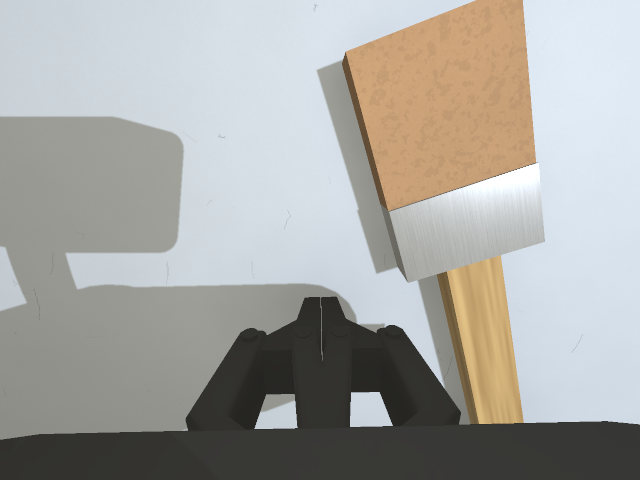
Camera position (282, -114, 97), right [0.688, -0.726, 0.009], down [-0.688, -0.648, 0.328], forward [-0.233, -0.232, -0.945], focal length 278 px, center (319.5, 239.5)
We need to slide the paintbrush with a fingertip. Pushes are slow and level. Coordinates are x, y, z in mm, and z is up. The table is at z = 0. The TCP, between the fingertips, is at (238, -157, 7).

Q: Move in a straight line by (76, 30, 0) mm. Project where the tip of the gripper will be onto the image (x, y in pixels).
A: (426, 89)

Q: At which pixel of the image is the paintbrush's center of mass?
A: (466, 263)

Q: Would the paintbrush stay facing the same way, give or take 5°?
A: No.
